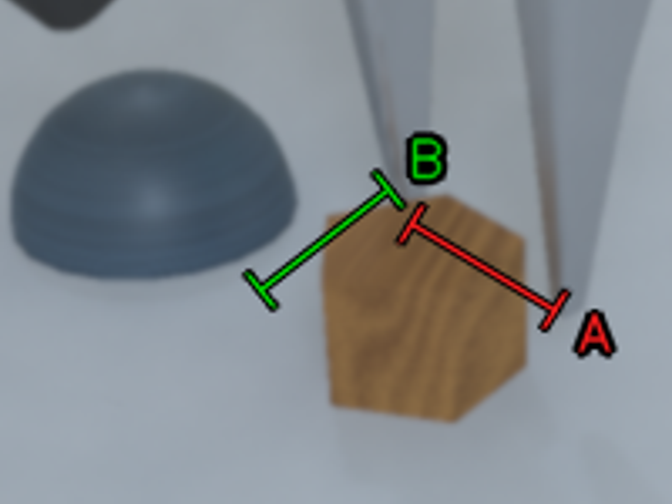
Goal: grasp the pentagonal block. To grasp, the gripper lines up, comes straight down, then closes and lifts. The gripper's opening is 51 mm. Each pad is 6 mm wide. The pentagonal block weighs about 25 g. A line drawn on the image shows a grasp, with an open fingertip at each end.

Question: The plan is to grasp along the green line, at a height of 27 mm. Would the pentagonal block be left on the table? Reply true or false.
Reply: true
